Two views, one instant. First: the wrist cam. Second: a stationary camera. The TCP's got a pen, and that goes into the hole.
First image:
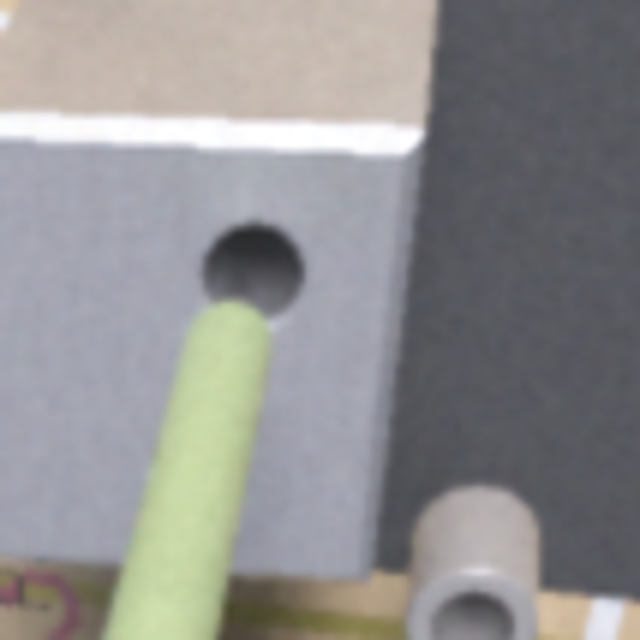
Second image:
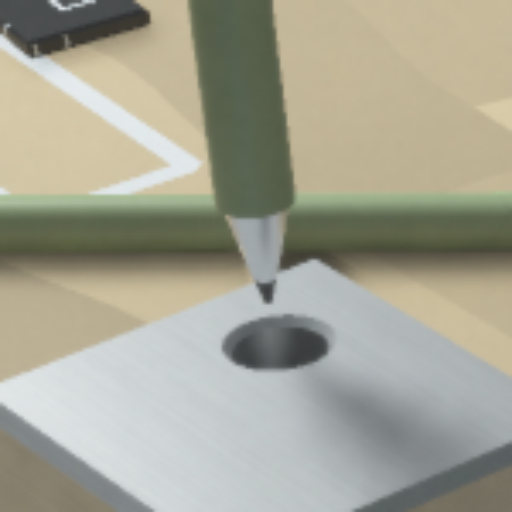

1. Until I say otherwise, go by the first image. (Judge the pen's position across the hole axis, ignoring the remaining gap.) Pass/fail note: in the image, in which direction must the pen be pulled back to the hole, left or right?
Right
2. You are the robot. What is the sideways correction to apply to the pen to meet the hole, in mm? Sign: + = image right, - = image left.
+0.7 mm
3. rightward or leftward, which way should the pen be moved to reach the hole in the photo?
rightward
